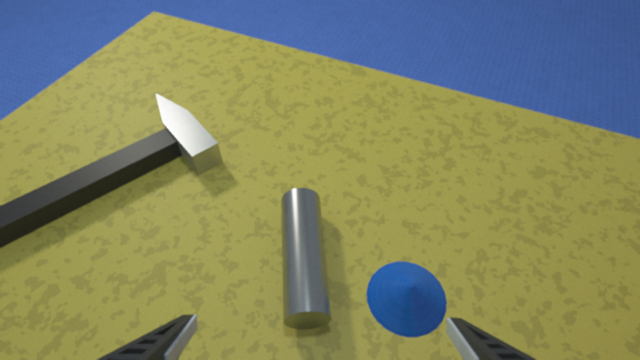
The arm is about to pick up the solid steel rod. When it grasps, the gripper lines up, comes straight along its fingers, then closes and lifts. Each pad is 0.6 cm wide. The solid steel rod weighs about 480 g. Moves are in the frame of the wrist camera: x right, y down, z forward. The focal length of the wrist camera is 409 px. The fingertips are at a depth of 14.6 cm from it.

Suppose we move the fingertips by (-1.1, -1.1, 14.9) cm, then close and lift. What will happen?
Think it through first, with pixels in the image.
Open fingertips: (243, 235) and (367, 236)
Their height above the table: 0.9 cm
Way in: clear.
The fingers overlap it by 3.2 cm from their tips.
Width at the pads: 2.9 cm
Once gripped, the pads press on it about 5° from head-on.
Weight: about 480 g
Center of mass: (303, 254)
The pads can hold that.
Answer: It's held firmly, and lifts cleanly.

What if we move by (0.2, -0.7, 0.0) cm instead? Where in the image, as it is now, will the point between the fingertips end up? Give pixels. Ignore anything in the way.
(326, 302)

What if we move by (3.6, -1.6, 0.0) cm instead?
(422, 279)

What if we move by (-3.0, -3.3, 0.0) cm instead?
(237, 230)

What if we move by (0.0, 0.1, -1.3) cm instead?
(321, 340)

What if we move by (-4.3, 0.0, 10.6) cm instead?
(251, 263)

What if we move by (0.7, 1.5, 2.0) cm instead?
(339, 343)

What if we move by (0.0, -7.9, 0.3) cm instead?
(321, 103)

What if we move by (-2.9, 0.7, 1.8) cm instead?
(248, 326)
